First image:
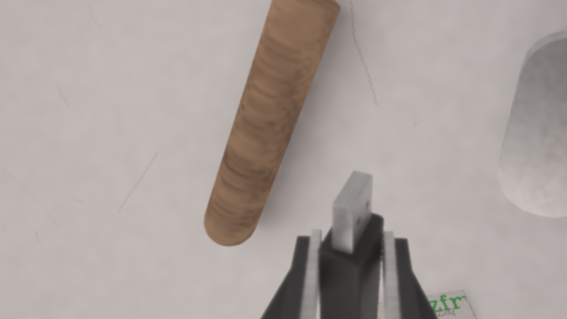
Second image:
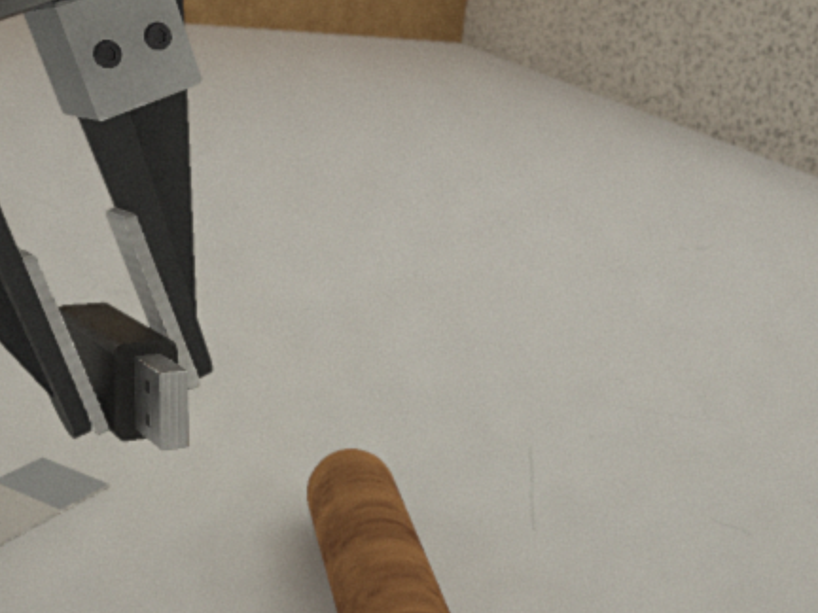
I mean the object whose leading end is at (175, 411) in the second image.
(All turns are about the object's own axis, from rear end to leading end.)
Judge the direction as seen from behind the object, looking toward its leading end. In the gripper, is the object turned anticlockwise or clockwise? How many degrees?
Anticlockwise, 20°
